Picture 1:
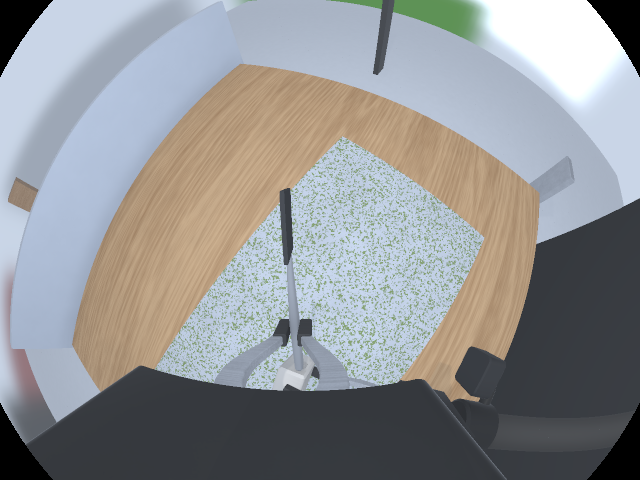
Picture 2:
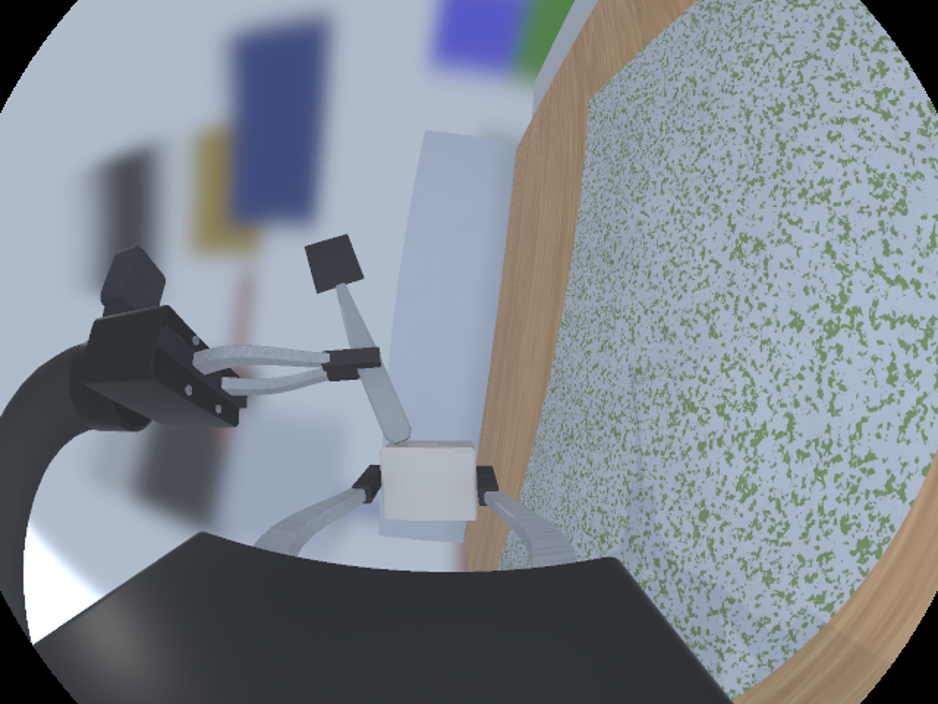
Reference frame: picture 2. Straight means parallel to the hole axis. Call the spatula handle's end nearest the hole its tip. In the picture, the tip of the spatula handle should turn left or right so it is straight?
left

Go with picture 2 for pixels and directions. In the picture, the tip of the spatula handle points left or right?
right

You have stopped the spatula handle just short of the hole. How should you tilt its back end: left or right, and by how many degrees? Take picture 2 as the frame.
Right, 23.1°

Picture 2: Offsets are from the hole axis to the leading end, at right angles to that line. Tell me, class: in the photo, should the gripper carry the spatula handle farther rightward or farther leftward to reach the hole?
It should carry it farther rightward.

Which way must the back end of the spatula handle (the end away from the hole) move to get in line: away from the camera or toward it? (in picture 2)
Toward it

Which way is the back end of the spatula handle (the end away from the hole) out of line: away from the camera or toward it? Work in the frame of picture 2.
Away from the camera

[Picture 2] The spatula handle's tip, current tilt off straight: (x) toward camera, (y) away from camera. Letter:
x
